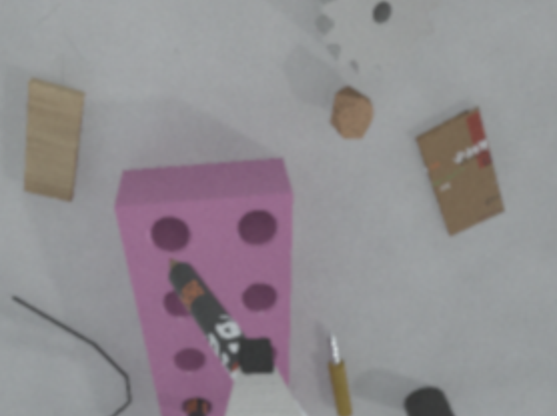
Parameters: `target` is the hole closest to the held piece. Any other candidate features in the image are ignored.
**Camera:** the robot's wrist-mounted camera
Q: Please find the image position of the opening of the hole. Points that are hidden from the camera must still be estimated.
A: [170, 235]

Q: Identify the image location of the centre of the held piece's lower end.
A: [170, 259]

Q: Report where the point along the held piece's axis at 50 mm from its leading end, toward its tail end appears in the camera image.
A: [217, 325]

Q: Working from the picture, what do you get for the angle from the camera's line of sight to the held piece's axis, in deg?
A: 31°

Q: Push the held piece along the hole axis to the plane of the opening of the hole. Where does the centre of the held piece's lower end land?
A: [172, 228]

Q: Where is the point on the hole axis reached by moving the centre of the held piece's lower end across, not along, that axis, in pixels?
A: [167, 267]

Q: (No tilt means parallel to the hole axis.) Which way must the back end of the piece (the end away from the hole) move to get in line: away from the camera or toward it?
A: Away from the camera

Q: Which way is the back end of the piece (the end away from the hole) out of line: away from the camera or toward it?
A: Toward it

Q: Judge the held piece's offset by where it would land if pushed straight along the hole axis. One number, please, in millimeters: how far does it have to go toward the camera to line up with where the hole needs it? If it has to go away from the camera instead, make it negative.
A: -3.8 mm

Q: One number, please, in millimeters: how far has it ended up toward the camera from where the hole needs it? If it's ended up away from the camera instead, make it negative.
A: +3.8 mm

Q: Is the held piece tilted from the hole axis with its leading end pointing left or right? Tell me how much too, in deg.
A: Left, 19°

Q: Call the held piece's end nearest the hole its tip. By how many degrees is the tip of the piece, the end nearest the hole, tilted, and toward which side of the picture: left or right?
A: 19° to the left
